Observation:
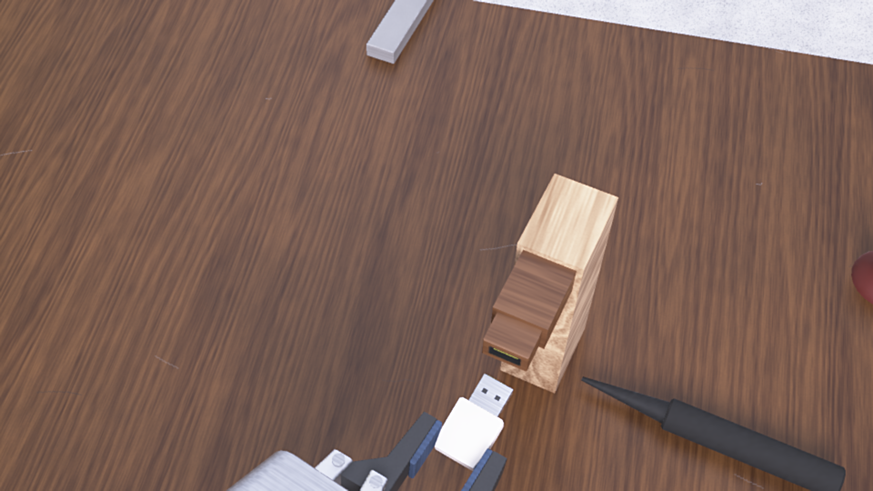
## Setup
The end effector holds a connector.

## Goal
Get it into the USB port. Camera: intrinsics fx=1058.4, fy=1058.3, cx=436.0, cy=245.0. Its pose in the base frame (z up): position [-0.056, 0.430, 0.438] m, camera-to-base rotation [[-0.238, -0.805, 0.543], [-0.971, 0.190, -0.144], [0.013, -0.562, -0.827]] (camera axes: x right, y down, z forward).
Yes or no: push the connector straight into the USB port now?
No. Swing the connector's rear end 4° to the right and 13° toward the viewer, pivoting on its tip. Turn it 2° anticlockwise, as seen from its rear end. Move the connector 2.5 mm to the left and 1.4 mm toward the viewer. Then slide it straight in.

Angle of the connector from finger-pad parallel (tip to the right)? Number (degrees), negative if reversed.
1

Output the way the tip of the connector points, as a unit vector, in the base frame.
[0.69, -0.70, 0.21]

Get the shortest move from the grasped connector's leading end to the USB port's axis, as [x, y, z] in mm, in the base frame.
[1.4, 1.7, 1.7]

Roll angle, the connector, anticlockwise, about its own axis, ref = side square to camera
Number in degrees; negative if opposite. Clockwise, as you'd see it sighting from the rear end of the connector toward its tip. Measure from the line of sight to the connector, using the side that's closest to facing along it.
8
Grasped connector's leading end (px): (499, 382)
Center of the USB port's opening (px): (504, 356)
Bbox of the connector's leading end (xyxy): [484, 373, 513, 392]
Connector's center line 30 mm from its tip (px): (456, 454)
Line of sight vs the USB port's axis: 63°
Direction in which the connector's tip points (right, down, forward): [0.51, -0.80, 0.30]
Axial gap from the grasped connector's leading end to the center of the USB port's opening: 10.0 mm
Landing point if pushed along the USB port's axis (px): (510, 360)
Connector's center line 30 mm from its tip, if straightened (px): (464, 452)
